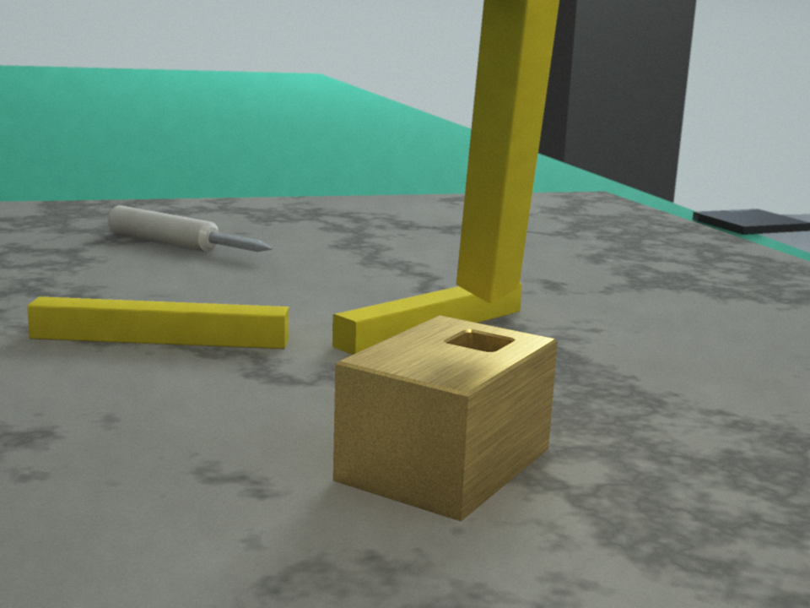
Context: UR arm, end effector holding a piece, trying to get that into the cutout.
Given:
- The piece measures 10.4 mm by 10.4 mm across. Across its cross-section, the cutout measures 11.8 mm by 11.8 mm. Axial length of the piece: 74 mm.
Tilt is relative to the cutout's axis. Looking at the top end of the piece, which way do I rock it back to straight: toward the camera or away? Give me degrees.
Away from the camera, 18.0°
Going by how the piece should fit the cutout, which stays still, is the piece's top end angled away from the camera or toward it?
The top end is angled 18.0 degrees toward the camera.
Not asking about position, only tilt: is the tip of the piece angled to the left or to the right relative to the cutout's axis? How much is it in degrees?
2.6 deg left
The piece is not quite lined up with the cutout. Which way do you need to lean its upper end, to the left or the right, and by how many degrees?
To the left, 2.6°
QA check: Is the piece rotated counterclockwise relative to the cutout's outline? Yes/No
No
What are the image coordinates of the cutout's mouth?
(479, 340)
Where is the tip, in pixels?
(487, 285)
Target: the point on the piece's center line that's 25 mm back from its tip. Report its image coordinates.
(499, 183)
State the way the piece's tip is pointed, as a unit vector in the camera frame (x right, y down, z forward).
[-0.05, 0.83, 0.56]
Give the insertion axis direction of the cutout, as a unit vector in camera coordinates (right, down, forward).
[-0.04, 0.96, 0.27]
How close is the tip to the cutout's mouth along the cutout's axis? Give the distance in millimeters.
12 mm
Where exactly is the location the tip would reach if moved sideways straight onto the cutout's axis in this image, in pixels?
(482, 288)
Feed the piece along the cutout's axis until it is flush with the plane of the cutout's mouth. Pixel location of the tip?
(484, 336)
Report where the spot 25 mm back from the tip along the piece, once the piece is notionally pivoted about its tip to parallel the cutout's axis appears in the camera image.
(494, 171)
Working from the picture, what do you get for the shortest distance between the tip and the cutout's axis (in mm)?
3
